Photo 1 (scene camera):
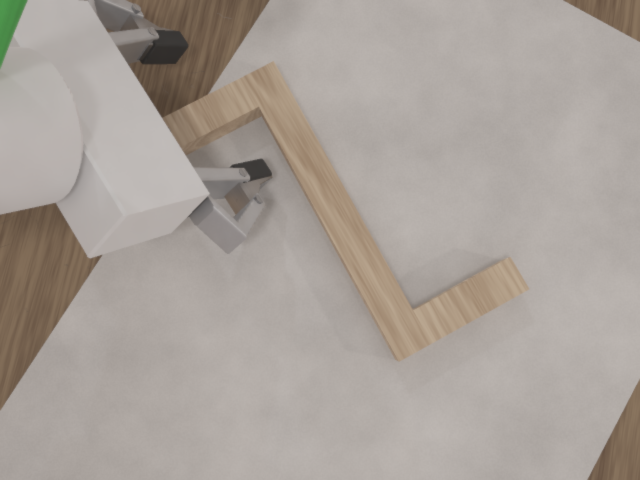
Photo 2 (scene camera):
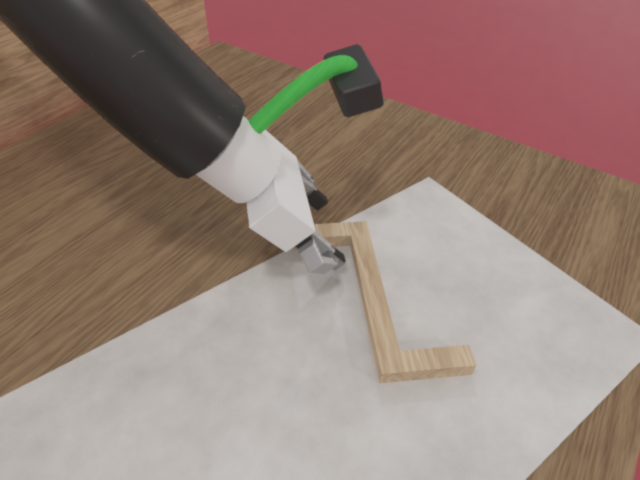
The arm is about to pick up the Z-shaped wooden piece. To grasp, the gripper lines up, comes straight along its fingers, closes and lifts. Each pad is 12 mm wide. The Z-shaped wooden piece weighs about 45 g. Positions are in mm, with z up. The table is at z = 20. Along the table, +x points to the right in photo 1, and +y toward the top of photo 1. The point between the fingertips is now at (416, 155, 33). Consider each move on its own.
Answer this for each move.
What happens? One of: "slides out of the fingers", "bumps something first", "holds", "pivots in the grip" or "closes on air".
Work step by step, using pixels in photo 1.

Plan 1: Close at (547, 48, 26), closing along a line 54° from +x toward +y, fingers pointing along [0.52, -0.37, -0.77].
Open fingertips: (432, 374) and (510, 259)
Their height above the table: 6 mm
Way in: a finger hits the Z-shaped wooden piece at (405, 357).
Answer: bumps something first

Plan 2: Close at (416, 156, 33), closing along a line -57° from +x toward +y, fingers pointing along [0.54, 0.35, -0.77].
Open fingertips: (182, 54) and (253, 164)
Their height above the table: 13 mm
Way in: clear.
The fingers overlap it by 8 mm from their tips.
Width at the pads: 18 mm
Once gripped, the pads press on it about 5° from head-on.
Weight: about 45 g
Center of mass: (333, 208)
The pads can hold that.
Answer: holds

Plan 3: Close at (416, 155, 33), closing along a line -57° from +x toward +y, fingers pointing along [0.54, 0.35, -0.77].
Open fingertips: (182, 55) and (253, 165)
Their height above the table: 13 mm
Way in: clear.
The fingers overlap it by 8 mm from their tips.
Width at the pads: 19 mm
Once gripped, the pads press on it about 5° from head-on.
Weight: about 45 g
Center of mass: (333, 208)
The pads can hold that.
Answer: holds

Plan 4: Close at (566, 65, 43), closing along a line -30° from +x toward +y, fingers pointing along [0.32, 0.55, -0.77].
Open fingertips: (453, 245) and (583, 319)
Their height above the table: 23 mm
Way in: clear.
Between the pads: nothing. They close 5 mm short of it.
Answer: closes on air

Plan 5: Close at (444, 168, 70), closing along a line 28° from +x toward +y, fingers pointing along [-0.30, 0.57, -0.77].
Open fingertips: (195, 90) and (331, 22)
Their height above the table: 50 mm
Way in: clear.
Between the pads: nothing. They close 48 mm to the side of it.
Answer: closes on air
